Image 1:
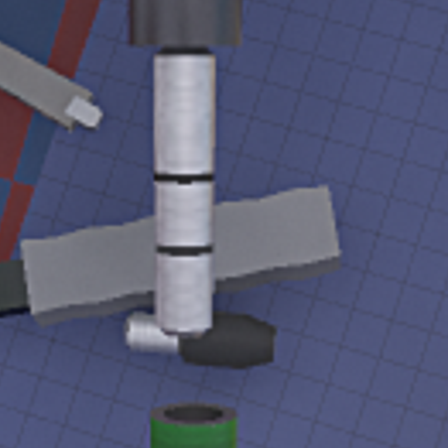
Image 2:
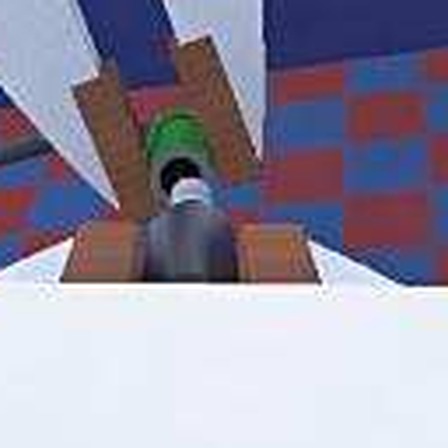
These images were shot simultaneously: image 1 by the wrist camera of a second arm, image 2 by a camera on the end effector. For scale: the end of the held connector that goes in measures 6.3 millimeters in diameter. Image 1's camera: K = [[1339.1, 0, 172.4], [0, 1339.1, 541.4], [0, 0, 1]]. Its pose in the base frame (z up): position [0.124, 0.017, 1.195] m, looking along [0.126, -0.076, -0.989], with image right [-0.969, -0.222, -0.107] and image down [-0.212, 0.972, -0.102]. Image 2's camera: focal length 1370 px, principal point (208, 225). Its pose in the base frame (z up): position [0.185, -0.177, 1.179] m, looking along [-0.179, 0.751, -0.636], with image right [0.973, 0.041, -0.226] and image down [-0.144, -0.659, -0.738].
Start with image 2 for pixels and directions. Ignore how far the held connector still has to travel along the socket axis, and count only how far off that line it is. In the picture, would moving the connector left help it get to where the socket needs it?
Yes
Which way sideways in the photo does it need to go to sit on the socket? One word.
left
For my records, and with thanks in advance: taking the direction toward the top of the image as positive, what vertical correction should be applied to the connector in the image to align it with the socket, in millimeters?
+1.2 mm
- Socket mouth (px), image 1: (193, 414)
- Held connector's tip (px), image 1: (183, 333)
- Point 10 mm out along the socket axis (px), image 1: (194, 325)
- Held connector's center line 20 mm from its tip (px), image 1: (184, 146)
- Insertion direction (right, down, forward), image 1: [0.00, 0.93, 0.36]
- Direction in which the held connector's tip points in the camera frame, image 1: [0.00, 0.93, 0.36]
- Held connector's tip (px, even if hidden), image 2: (191, 197)
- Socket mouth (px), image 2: (180, 178)
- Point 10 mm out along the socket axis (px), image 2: (180, 191)
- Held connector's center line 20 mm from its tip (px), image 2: (191, 226)
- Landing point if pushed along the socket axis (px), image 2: (191, 185)
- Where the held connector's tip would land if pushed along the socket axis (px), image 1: (183, 409)
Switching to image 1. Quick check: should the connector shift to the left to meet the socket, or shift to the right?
It should shift to the right.
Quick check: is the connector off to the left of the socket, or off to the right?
It's off to the left.
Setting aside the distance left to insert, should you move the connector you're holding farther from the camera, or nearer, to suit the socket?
Nearer
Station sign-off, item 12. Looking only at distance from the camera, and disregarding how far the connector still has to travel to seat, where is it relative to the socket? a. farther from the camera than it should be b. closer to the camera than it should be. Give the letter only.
a
